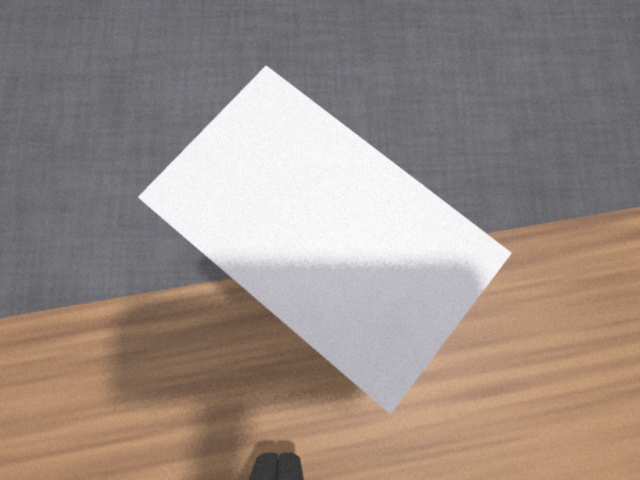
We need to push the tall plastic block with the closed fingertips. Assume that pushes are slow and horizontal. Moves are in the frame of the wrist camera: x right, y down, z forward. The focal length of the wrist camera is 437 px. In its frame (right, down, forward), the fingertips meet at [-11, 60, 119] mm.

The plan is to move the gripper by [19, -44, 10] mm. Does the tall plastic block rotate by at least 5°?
Yes

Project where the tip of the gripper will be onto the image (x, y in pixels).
[345, 294]

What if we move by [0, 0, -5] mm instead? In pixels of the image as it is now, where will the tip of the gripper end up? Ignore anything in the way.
[277, 467]

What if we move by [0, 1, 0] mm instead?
[278, 462]
